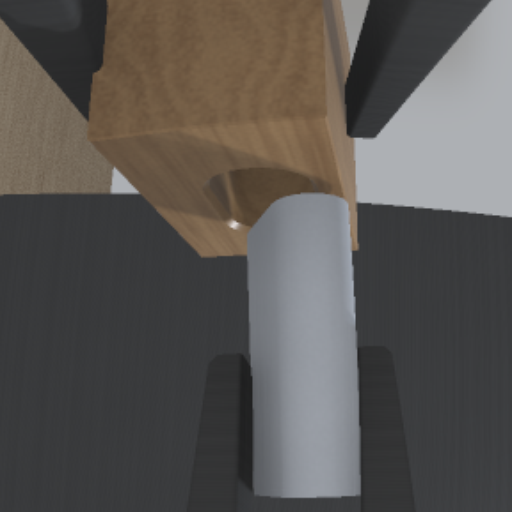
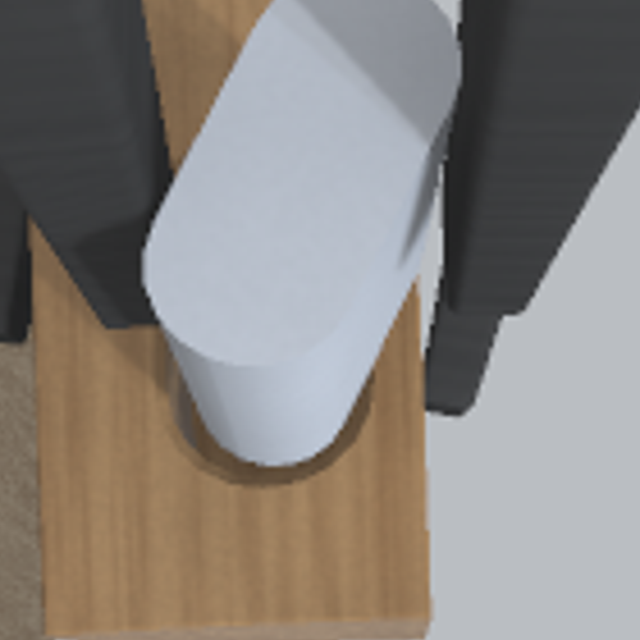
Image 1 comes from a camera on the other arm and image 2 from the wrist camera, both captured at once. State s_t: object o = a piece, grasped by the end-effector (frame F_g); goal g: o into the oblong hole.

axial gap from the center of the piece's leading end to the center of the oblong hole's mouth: 2.5 mm
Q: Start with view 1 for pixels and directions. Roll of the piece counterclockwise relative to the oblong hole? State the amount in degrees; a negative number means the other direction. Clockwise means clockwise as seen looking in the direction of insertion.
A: -27.0
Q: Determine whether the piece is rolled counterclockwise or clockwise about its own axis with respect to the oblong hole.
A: clockwise
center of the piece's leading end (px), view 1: (295, 221)
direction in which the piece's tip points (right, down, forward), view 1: [-0.02, -1.00, 0.06]
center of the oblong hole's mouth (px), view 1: (268, 205)
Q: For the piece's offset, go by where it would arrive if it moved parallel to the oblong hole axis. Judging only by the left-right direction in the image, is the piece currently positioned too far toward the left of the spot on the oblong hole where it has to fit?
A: No
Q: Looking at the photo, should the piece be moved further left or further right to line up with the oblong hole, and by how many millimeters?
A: Further left, 4.6 mm
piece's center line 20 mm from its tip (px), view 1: (299, 333)
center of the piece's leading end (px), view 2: (310, 316)
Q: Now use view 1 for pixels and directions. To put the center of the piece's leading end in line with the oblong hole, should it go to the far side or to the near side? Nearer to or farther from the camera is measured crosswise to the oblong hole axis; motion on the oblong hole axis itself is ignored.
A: near side
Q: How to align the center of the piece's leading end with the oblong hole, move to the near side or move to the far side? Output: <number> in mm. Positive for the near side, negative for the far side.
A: 1.4
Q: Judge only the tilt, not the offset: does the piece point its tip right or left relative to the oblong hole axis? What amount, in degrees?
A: 2.2° left
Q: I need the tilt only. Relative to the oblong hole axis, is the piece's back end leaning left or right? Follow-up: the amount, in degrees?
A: 2.2° right
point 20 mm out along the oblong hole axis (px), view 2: (241, 246)
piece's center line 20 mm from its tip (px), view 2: (308, 262)
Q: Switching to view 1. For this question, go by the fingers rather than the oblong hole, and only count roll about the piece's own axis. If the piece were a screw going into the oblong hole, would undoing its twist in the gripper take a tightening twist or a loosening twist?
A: It would take a loosening twist of 27.0 degrees.
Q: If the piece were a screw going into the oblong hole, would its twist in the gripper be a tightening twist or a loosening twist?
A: It would be a tightening twist of 27.0 degrees.
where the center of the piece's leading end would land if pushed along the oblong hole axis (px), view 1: (295, 208)
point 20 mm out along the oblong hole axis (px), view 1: (267, 317)
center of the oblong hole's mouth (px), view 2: (260, 301)
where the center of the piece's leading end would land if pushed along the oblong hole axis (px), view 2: (312, 322)
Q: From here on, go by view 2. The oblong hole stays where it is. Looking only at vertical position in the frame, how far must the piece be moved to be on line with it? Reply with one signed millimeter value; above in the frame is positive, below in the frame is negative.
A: +2.0 mm
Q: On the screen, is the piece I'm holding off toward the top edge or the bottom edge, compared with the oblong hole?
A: bottom
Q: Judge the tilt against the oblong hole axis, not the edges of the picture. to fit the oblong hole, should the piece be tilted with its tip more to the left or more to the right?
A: right
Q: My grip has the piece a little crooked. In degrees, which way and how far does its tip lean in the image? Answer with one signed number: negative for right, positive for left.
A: 2.1°
